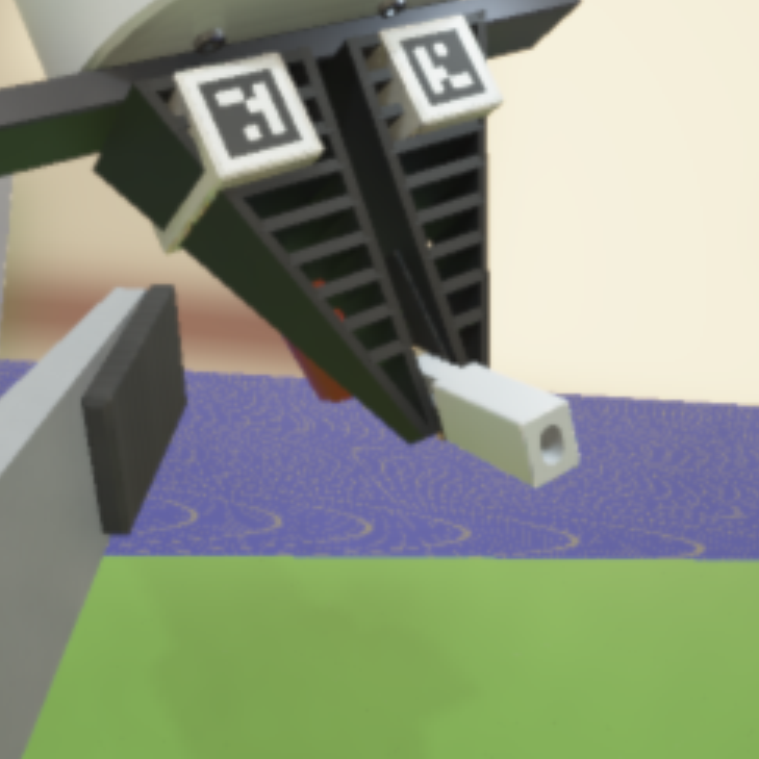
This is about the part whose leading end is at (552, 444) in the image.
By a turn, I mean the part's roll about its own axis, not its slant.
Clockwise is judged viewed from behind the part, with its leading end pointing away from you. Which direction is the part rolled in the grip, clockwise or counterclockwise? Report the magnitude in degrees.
Clockwise, 5 degrees
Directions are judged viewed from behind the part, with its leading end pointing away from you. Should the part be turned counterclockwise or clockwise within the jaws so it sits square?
Counterclockwise
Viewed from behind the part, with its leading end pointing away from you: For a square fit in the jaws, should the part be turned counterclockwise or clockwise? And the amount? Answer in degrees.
Counterclockwise, 5 degrees
